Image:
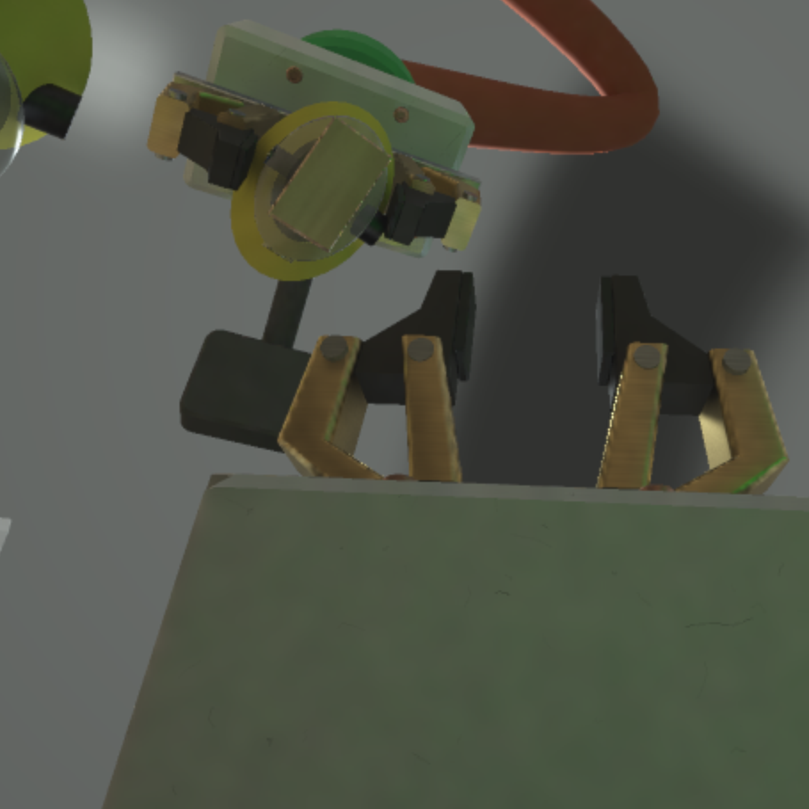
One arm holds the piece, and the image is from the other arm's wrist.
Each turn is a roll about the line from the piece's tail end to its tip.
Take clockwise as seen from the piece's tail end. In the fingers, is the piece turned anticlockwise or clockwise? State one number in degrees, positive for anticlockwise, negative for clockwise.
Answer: 16
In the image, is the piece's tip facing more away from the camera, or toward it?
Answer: toward
